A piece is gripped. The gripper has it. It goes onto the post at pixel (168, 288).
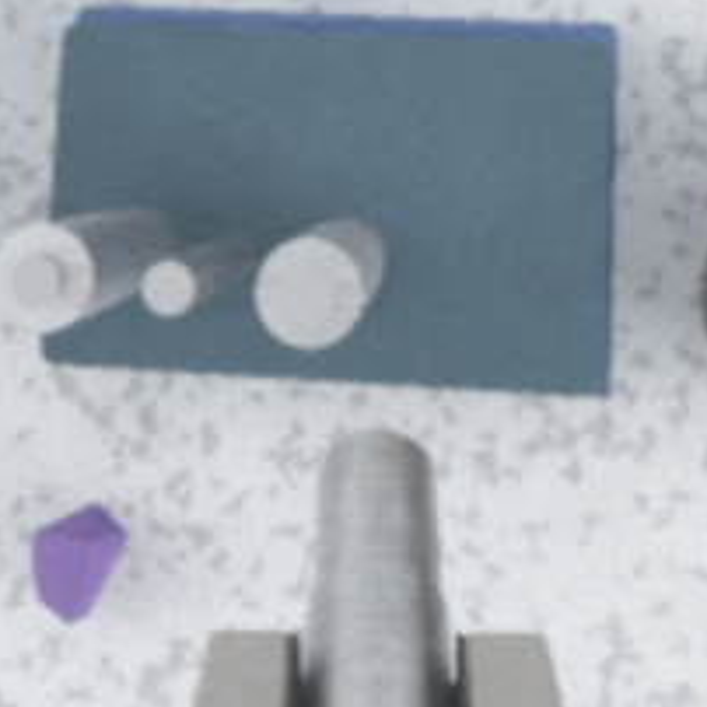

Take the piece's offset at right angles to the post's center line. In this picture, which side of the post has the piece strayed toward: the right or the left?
It has strayed toward the right.
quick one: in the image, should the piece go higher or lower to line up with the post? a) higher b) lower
a
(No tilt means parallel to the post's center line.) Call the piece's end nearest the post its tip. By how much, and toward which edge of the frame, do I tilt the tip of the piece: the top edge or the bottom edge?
28° toward the bottom edge
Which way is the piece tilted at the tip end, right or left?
Left
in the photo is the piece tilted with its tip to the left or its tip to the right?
left
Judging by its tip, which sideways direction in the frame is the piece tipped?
Left
